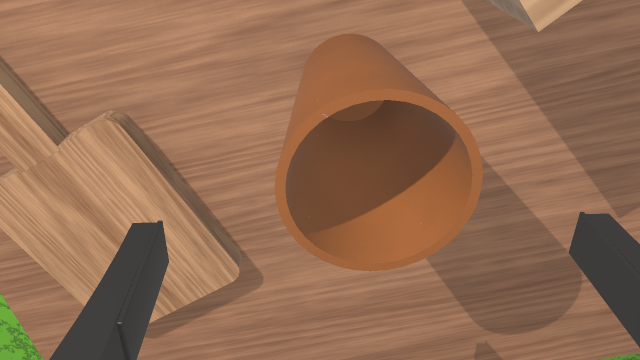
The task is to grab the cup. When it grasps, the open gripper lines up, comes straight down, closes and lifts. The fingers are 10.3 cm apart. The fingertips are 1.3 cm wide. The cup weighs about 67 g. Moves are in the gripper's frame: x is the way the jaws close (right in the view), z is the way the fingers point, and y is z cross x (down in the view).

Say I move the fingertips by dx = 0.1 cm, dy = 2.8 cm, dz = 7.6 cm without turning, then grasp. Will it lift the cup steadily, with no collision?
Yes

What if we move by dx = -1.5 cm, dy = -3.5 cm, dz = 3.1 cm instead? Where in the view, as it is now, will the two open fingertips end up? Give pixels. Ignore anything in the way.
(115, 66) and (498, 63)

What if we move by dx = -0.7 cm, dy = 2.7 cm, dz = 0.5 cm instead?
(159, 308) and (520, 299)

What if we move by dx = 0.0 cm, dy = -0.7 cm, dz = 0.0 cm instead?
(162, 216) and (580, 208)

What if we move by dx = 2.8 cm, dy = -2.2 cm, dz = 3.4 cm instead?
(279, 107) and (630, 103)

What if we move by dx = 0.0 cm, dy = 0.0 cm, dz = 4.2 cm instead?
(194, 163) and (514, 158)

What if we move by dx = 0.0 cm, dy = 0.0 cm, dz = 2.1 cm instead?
(182, 196) and (539, 190)

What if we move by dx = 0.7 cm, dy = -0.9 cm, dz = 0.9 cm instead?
(195, 190) and (591, 183)
